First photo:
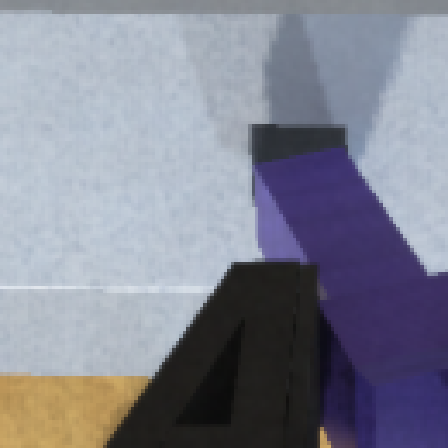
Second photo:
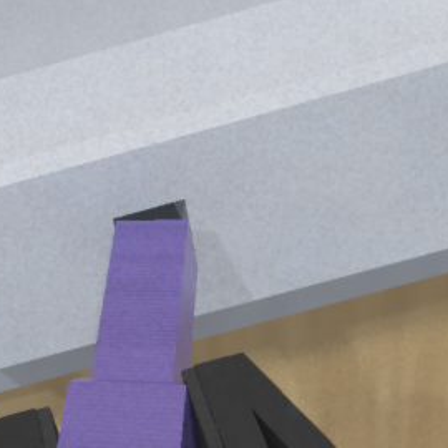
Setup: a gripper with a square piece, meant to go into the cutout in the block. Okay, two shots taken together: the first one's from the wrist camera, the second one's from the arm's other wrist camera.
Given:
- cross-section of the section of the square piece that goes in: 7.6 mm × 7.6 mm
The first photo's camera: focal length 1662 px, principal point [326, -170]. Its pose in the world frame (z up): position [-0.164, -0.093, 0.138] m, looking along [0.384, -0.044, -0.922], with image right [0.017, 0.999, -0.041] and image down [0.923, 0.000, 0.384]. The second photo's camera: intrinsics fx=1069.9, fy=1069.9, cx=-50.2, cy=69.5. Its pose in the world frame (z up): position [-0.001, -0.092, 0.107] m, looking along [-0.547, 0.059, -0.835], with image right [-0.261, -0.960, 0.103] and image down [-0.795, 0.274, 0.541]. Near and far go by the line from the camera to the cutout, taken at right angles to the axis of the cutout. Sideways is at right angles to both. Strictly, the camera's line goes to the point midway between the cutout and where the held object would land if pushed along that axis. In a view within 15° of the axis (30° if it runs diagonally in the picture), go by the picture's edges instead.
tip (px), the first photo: [300, 196]
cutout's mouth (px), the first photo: [299, 166]
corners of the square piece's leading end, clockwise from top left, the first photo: [253, 164], [342, 146], [345, 226], [257, 245]
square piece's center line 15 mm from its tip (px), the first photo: [362, 300]
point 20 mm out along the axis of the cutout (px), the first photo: [283, 325]
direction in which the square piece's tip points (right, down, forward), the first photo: [-0.32, -0.31, 0.89]
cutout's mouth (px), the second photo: [154, 235]
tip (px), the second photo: [157, 244]
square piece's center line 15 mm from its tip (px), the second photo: [143, 362]
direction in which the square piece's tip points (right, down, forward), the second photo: [0.23, -0.64, 0.73]
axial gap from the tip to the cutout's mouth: 2.6 mm
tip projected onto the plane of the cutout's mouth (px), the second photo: [151, 228]
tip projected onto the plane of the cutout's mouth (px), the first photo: [302, 177]
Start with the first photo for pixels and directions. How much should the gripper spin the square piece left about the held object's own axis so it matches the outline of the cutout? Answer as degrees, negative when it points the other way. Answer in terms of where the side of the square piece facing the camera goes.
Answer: 0
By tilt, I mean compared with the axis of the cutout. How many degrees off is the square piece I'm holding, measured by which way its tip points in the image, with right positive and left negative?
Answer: -21°
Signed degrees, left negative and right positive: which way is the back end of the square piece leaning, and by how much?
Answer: +21°
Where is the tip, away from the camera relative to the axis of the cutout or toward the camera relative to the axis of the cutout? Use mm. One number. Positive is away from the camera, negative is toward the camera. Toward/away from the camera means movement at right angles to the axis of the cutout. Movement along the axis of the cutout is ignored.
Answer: 1.1
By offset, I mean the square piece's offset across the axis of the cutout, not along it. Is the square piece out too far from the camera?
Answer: Yes
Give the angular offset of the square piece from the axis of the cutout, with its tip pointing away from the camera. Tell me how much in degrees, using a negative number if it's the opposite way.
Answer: 5
